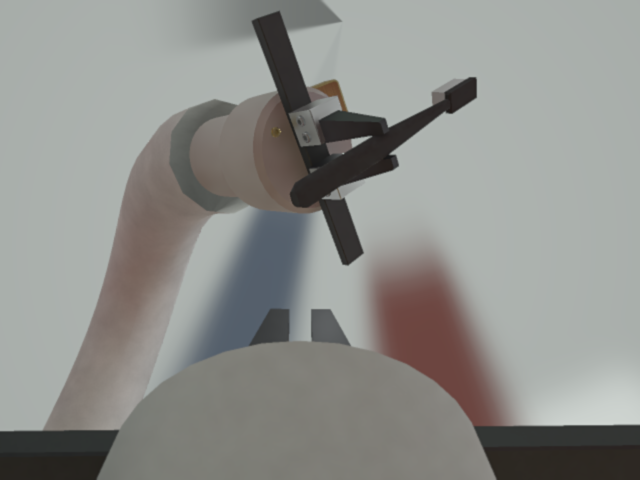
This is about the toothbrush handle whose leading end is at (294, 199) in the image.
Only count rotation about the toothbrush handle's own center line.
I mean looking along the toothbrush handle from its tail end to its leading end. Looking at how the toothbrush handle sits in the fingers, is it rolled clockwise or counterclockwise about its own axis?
Counterclockwise
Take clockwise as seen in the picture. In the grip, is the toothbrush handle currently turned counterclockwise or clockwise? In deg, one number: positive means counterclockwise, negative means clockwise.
-12
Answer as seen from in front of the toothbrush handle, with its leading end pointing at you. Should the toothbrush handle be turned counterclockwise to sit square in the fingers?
Yes
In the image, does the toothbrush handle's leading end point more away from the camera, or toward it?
Toward
